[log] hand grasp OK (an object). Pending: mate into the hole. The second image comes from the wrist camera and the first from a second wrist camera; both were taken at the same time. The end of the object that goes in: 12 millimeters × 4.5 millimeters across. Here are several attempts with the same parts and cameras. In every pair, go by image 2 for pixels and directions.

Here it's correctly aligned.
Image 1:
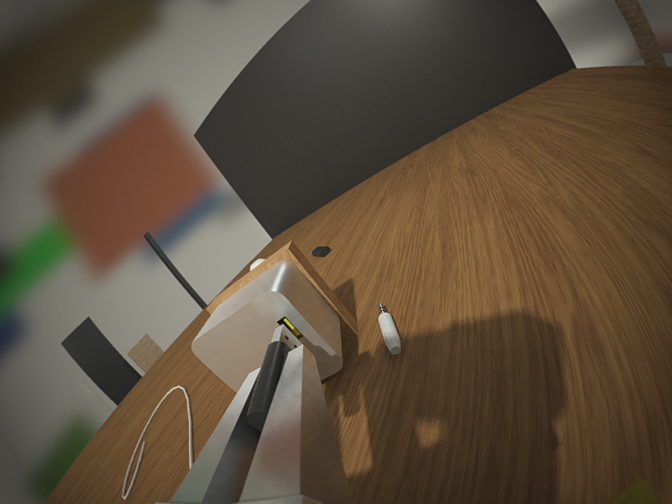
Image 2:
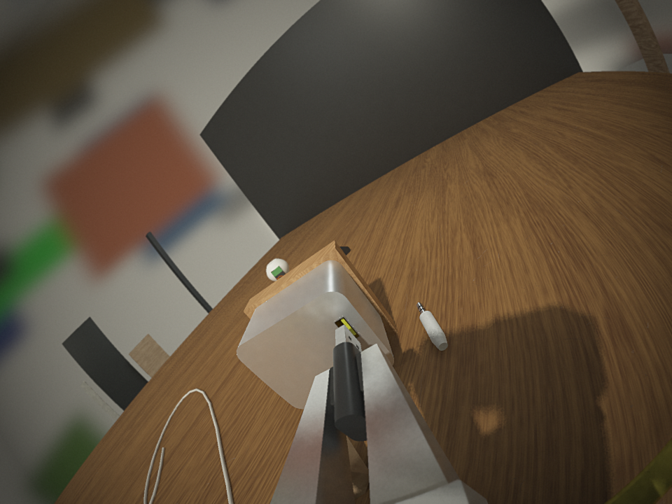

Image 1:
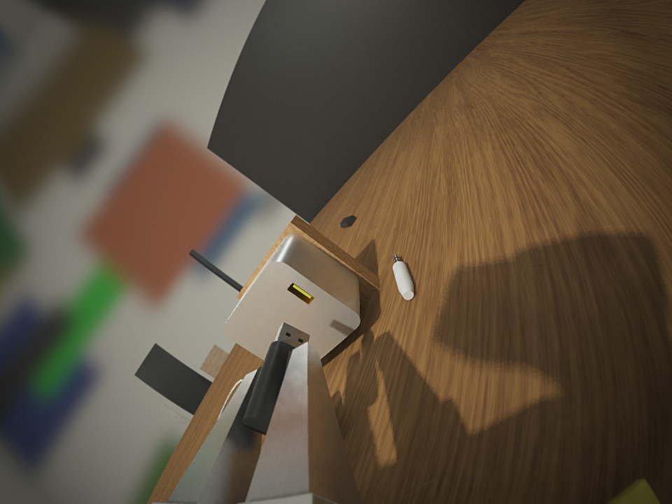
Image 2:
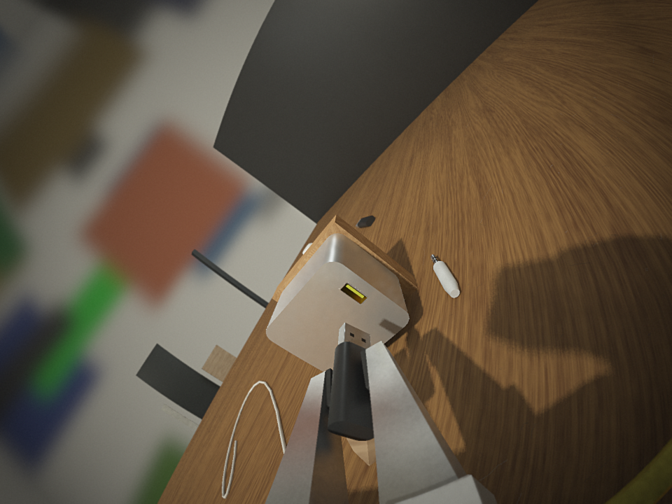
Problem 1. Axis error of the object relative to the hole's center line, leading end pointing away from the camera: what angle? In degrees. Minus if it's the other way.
0

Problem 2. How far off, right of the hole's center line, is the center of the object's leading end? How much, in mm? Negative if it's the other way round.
0

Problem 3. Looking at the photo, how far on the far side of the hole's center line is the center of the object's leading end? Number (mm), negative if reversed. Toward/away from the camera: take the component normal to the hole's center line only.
5

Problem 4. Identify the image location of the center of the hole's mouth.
(353, 293)

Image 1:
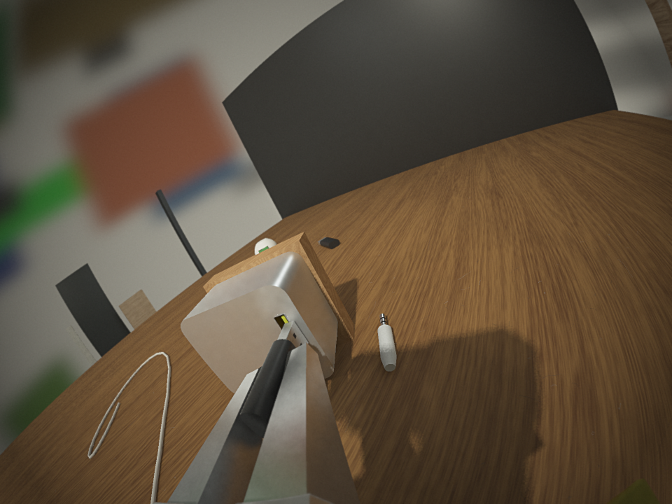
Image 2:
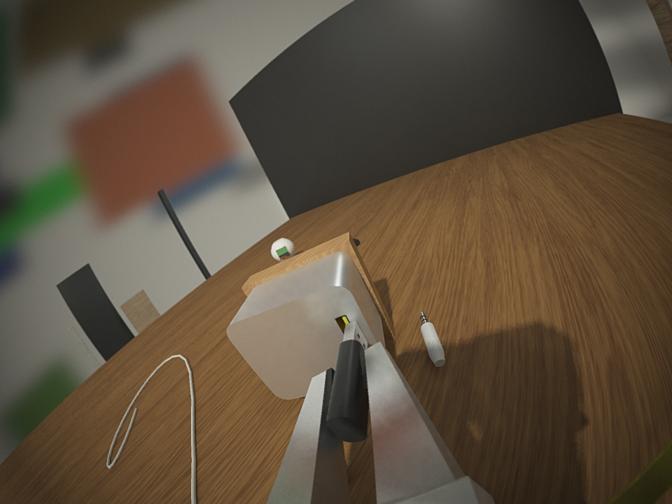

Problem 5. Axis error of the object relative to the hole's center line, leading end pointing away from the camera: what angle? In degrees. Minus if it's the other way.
-1

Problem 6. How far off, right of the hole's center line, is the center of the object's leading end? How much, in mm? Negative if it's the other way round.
4

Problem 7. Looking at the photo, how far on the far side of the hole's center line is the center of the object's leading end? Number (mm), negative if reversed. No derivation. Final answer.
2

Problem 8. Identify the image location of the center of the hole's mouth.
(346, 328)
